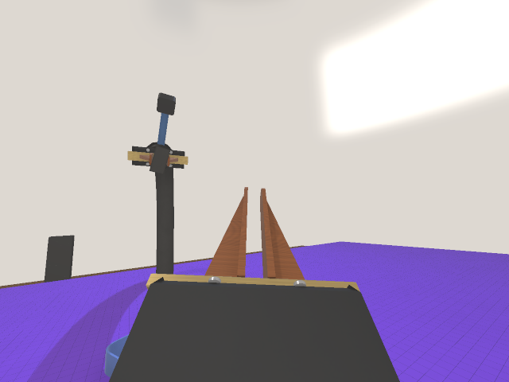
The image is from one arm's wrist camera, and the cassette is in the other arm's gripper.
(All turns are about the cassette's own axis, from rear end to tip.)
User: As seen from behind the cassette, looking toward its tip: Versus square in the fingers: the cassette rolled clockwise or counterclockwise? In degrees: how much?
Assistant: counterclockwise, 13°
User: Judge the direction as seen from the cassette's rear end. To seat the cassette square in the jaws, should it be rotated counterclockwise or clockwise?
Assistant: clockwise
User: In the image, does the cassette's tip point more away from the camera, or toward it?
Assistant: toward
